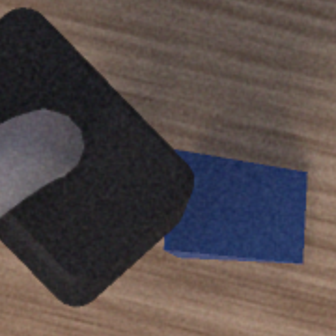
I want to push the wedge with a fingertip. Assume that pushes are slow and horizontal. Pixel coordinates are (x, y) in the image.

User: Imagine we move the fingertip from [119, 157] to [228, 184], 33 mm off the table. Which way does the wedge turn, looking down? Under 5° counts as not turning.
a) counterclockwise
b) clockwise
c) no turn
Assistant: b
